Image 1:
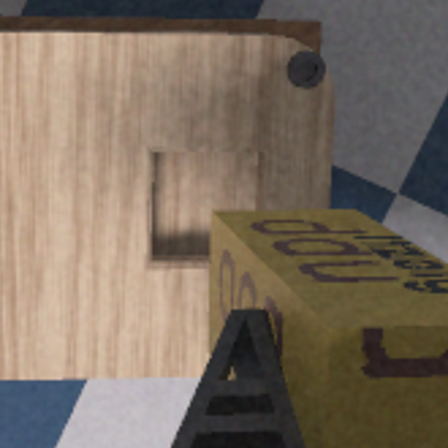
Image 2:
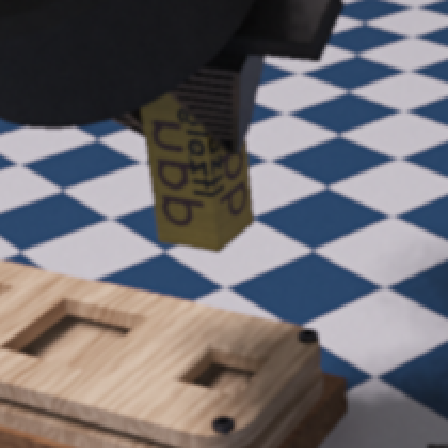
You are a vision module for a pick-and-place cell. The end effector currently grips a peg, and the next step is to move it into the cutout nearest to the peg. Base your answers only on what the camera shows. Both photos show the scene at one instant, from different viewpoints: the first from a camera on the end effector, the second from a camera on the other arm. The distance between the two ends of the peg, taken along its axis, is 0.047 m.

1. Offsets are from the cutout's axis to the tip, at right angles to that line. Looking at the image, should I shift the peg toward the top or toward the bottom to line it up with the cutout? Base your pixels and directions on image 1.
Shift it toward the top of the image.
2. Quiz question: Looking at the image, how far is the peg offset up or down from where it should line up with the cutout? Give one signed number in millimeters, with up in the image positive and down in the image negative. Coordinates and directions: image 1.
-1 mm
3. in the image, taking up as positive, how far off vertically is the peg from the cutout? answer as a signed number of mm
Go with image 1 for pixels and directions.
-1 mm
